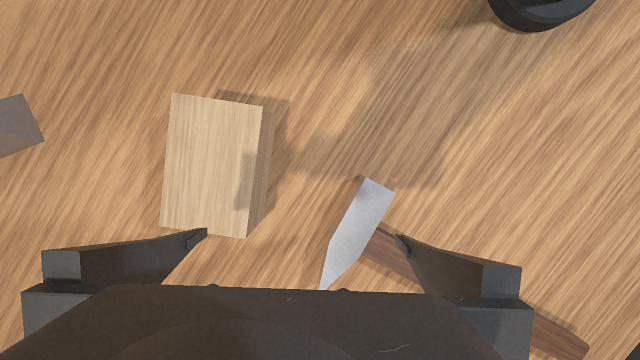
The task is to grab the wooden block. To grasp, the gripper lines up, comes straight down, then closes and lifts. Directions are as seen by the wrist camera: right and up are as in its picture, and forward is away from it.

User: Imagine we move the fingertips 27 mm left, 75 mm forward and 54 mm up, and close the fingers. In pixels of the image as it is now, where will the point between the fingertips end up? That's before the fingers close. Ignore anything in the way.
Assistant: [275, 153]

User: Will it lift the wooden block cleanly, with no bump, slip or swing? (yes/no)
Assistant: no
